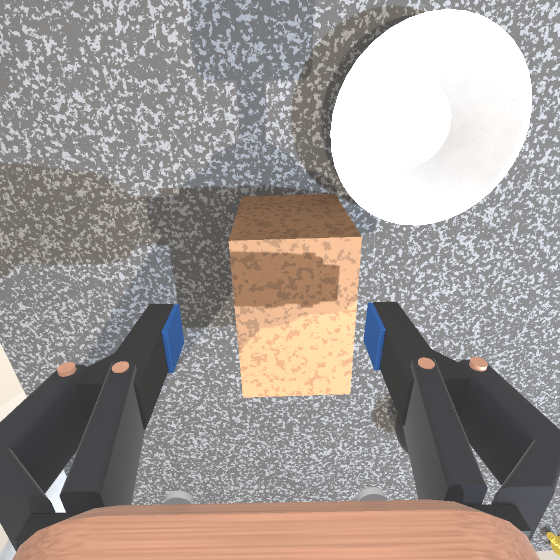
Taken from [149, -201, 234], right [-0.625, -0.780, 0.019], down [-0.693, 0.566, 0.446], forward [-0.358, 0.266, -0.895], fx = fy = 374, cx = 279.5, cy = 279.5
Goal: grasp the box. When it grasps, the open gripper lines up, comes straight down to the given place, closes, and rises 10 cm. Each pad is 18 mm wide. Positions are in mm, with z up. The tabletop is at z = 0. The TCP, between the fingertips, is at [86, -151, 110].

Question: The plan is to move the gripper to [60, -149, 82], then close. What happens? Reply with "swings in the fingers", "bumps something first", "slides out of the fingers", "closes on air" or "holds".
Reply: closes on air

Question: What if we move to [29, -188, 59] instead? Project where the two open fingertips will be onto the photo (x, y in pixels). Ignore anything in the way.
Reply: [326, 302] and [457, 301]

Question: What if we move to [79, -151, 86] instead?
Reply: [203, 303] and [361, 302]

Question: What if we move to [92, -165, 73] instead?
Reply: [210, 254] and [365, 252]

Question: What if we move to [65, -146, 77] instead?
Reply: [220, 319] and [365, 317]

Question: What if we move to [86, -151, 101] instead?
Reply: [186, 311] and [360, 309]

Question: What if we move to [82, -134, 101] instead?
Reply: [164, 338] and [332, 336]

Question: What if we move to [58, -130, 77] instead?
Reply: [205, 345] and [345, 343]

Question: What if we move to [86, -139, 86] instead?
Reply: [175, 308] and [331, 306]
